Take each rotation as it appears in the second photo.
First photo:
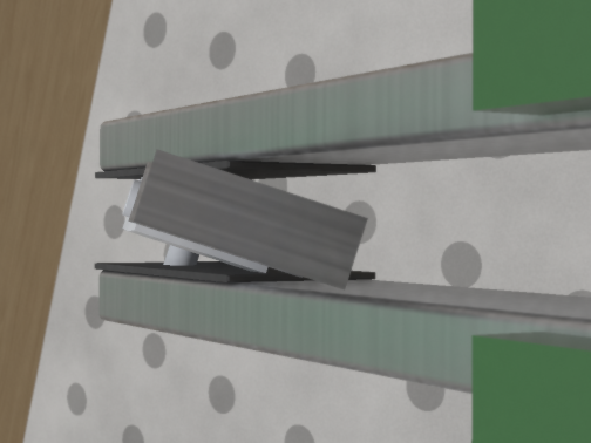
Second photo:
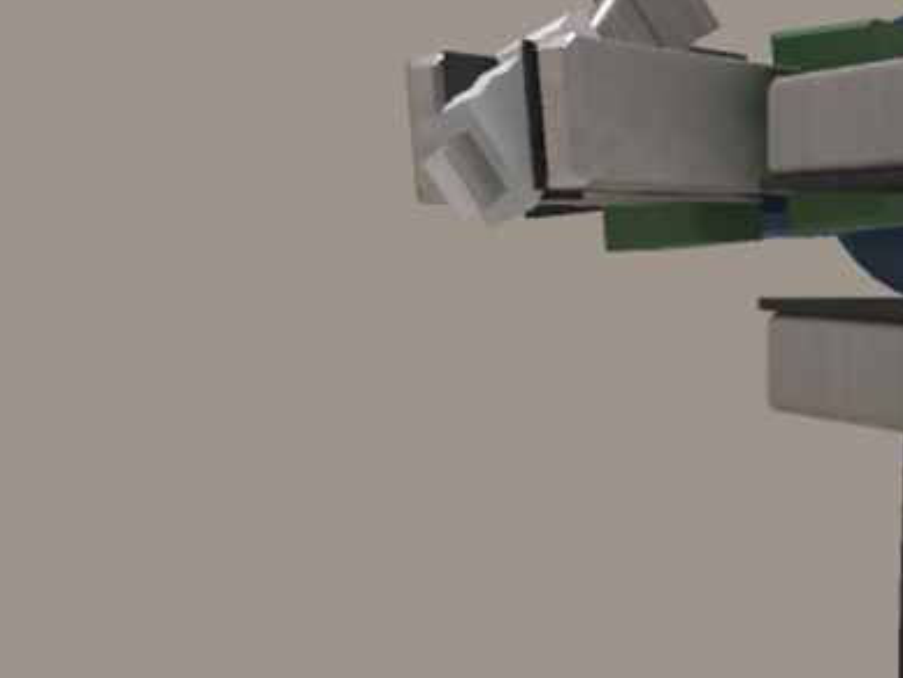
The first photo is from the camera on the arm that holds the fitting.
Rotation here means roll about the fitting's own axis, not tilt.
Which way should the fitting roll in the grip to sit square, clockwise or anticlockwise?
clockwise
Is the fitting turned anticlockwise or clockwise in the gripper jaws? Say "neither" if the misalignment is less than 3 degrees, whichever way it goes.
anticlockwise
